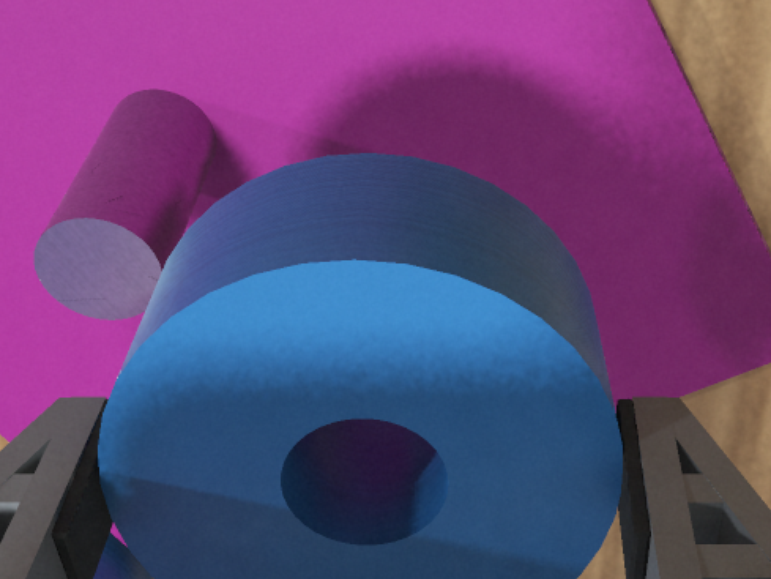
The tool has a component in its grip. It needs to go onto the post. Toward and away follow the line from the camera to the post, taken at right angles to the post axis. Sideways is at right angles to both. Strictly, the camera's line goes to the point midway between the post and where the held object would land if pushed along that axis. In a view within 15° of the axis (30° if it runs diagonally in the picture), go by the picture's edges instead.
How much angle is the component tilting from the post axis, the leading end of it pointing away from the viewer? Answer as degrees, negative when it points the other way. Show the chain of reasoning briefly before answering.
If it were straight, the component would be seen about 41° from end-on
It's seen about 35° from end-on
Its back end leans 41 - 35 = 6° toward the viewer, so its leading end points away from the viewer
Final answer: 6

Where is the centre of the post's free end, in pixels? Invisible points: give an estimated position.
(98, 270)

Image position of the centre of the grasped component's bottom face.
(376, 354)

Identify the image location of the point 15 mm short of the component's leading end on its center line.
(368, 447)

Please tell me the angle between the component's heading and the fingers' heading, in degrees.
6

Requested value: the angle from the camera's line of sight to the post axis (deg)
41

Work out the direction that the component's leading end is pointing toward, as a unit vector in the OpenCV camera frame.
[-0.04, -0.53, 0.85]

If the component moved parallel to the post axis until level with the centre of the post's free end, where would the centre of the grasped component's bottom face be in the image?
(387, 273)

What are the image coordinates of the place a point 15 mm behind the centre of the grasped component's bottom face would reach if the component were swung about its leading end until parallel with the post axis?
(363, 458)

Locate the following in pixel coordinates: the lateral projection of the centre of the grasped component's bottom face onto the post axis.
(59, 351)
